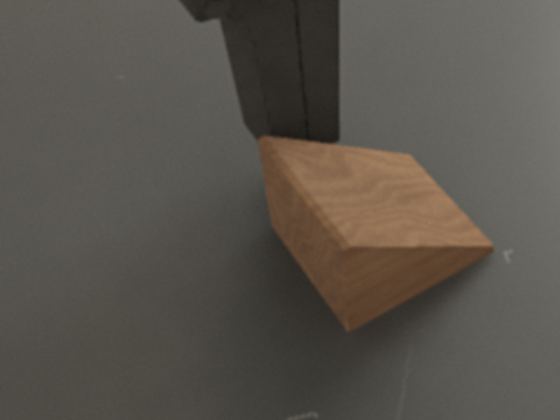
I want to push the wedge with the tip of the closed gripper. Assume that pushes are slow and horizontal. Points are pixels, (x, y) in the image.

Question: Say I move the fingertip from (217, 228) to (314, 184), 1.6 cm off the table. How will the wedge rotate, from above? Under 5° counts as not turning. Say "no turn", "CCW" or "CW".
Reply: CW

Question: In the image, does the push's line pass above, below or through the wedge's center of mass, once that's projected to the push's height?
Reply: Above it

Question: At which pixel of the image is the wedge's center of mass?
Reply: (360, 221)
